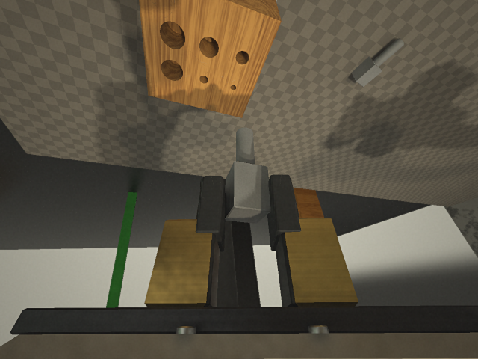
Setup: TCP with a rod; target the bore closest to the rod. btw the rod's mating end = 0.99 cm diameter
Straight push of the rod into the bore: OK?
Yes. It's lined up and straight, so push it straight in.

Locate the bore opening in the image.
(242, 58)

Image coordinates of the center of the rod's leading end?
(244, 132)

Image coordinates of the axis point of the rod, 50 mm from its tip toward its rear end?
(246, 213)

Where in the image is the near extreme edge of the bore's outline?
(242, 51)

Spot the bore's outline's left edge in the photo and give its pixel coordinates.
(235, 58)

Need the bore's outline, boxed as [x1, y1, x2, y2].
[235, 51, 248, 64]

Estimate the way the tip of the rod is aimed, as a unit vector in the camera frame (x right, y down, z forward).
[-0.01, -0.85, 0.52]

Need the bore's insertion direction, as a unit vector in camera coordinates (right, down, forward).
[-0.01, -0.85, 0.52]

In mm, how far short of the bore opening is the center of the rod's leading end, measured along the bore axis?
80.2 mm

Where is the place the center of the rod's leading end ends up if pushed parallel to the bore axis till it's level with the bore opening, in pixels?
(242, 58)
